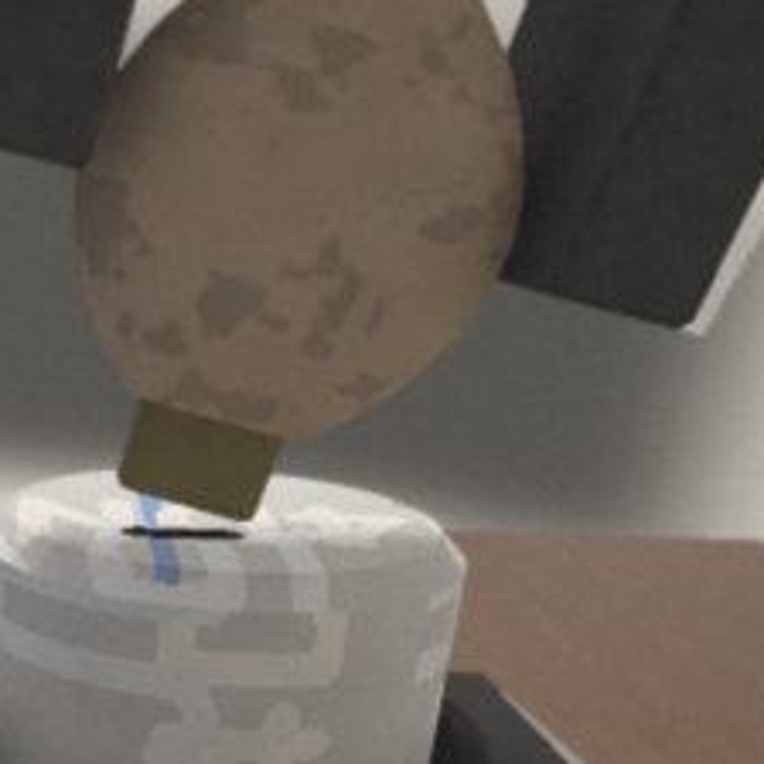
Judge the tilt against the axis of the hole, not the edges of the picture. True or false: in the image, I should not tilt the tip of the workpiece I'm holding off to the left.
True
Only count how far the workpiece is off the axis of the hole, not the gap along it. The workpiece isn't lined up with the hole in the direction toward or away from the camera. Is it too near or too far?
Too near
